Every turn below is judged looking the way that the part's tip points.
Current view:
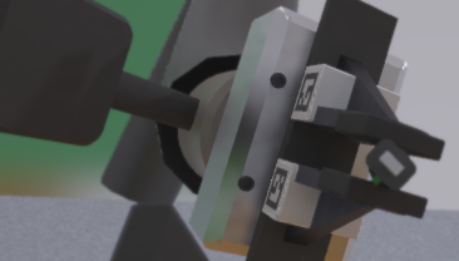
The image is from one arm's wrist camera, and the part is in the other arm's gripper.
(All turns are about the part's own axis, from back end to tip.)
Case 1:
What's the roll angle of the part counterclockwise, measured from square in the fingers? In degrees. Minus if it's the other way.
27.6
